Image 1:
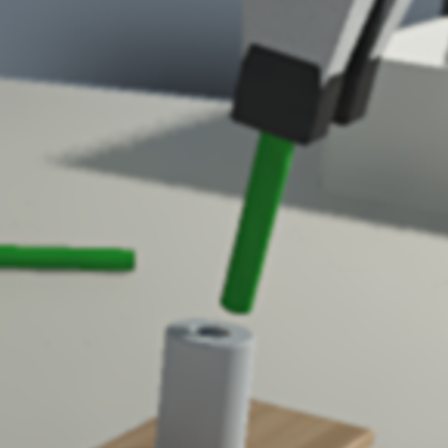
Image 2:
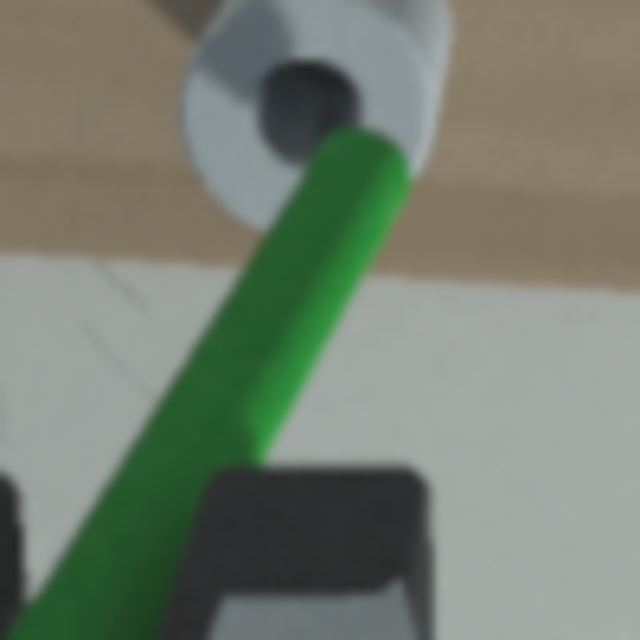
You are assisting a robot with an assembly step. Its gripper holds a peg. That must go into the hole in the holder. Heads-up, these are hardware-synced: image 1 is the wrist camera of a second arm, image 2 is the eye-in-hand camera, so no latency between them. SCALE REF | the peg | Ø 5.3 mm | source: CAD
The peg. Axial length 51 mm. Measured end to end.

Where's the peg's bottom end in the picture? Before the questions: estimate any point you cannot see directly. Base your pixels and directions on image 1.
[235, 305]
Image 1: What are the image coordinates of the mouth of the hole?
[210, 331]
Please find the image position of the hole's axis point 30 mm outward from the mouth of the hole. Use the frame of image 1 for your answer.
[230, 132]
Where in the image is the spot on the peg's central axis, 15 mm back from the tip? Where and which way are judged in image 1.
[257, 219]
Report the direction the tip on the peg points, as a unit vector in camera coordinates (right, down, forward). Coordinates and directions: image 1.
[-0.21, 0.74, 0.64]
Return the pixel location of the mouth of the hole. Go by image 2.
[306, 111]
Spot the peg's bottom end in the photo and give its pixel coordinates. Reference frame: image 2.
[362, 172]
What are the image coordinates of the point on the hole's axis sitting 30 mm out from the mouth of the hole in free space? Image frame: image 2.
[234, 279]
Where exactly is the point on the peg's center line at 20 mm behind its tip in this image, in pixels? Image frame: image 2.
[245, 373]
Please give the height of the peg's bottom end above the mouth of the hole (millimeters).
4 mm
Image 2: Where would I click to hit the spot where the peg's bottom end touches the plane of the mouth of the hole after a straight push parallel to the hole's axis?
[368, 154]
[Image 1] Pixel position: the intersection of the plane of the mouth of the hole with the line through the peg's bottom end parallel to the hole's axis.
[233, 329]
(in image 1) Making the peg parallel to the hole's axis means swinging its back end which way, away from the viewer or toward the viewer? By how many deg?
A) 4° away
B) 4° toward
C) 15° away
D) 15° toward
C
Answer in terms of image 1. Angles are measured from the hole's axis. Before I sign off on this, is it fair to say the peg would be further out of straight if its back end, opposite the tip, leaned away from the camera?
No
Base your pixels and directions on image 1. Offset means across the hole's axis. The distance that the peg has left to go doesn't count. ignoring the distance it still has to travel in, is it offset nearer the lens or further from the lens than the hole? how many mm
further from the lens, 2 mm
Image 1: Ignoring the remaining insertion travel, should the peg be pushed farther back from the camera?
No.
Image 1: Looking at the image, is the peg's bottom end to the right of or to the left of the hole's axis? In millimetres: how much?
Right, 3 mm
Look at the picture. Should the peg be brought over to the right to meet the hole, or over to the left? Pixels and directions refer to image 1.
left
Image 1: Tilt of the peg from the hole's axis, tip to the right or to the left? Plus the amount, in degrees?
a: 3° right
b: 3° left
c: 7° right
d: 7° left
d
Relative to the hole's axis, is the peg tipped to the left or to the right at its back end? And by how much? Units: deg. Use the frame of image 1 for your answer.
Right, 7°
